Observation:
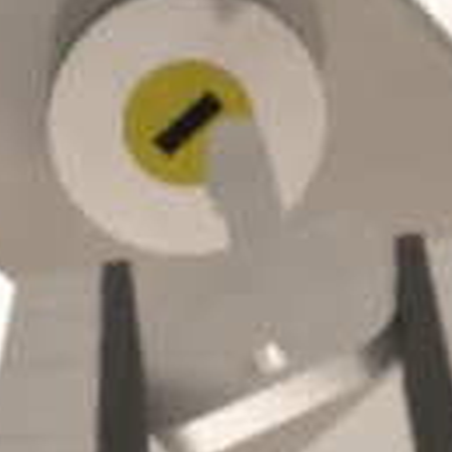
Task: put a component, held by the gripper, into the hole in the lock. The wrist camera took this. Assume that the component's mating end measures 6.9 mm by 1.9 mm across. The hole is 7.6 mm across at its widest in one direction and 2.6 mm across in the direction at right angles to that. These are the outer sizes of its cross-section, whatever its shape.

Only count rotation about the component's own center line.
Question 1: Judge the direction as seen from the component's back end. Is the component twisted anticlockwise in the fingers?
Yes
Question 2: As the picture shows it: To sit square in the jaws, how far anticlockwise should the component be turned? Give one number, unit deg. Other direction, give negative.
-20
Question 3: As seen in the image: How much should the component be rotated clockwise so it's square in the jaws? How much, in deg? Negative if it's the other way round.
20
